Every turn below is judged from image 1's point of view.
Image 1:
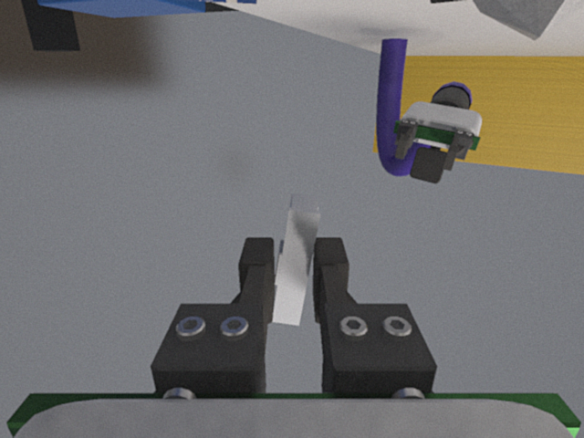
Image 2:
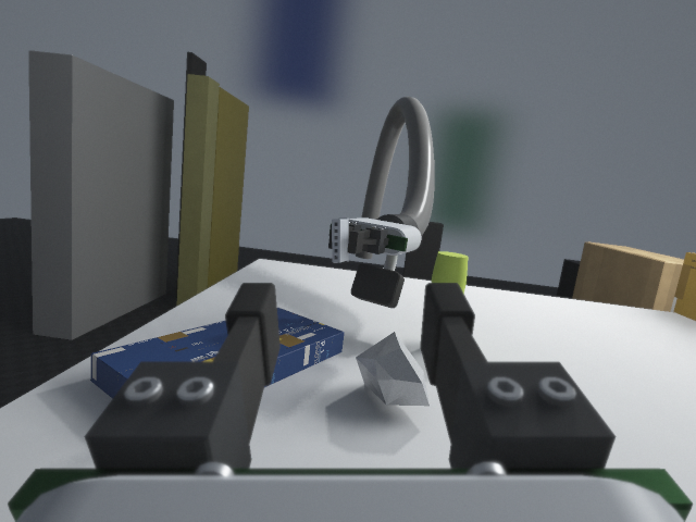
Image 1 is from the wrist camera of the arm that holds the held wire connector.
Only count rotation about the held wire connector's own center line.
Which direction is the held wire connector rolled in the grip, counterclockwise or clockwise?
clockwise
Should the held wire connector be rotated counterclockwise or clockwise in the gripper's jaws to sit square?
counterclockwise
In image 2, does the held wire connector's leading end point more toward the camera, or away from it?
toward
